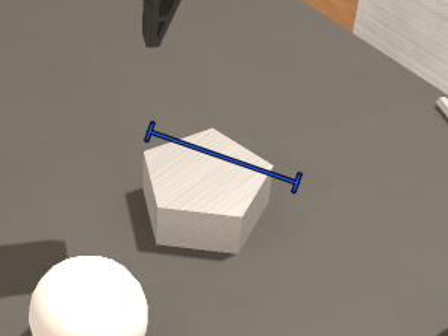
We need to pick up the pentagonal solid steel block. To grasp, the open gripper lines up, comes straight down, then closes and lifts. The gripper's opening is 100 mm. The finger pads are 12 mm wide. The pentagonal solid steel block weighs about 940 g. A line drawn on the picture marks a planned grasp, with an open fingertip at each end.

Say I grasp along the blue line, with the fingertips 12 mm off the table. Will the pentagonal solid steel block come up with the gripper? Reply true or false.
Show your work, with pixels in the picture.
Open fingertips: [149, 131] and [296, 182]
Way in: clear.
The fingers overlap it by 19 mm from their tips.
They meet a corner or a slope.
That's too steep for friction to hold.
Answer: false
